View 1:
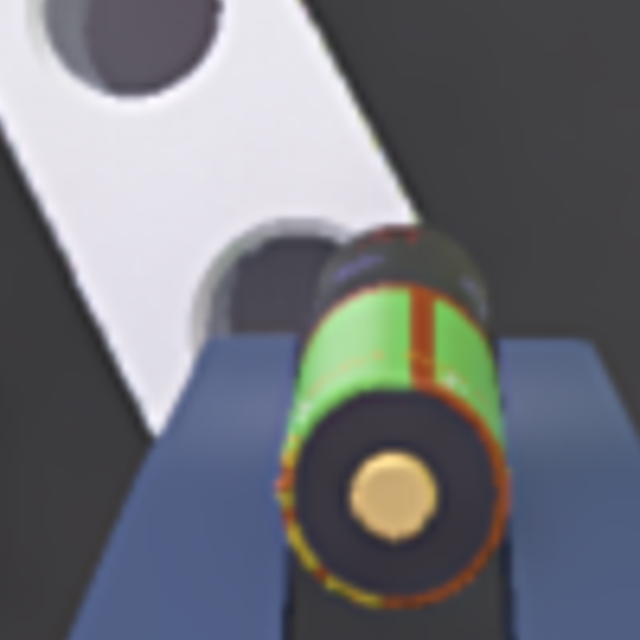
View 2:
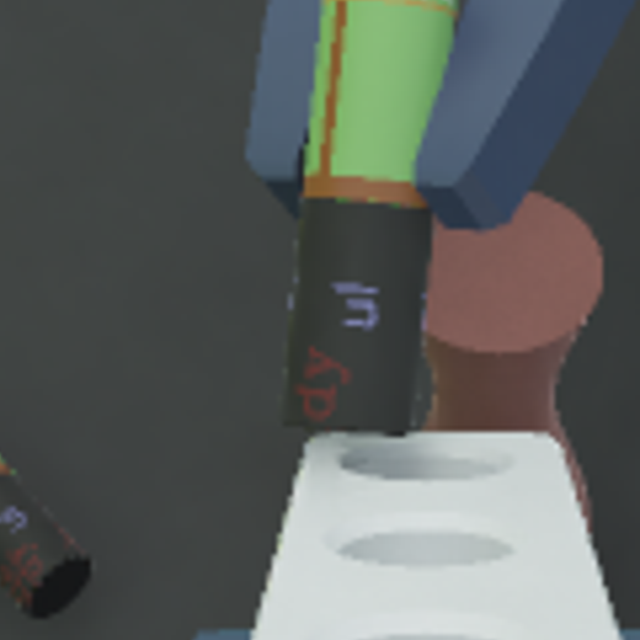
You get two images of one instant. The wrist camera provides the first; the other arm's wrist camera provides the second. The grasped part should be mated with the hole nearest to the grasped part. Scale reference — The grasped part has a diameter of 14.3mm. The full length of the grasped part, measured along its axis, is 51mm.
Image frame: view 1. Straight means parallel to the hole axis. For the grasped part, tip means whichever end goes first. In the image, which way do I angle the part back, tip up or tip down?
Tip down
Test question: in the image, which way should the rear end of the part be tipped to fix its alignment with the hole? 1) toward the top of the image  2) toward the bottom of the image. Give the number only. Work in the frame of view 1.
1
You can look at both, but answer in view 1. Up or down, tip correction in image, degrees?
Down 10°
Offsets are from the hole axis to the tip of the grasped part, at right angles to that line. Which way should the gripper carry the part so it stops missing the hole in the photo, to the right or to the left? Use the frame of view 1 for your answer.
It should carry it to the left.
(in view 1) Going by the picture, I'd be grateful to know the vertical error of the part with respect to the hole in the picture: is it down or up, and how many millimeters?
Up, 1.8 mm
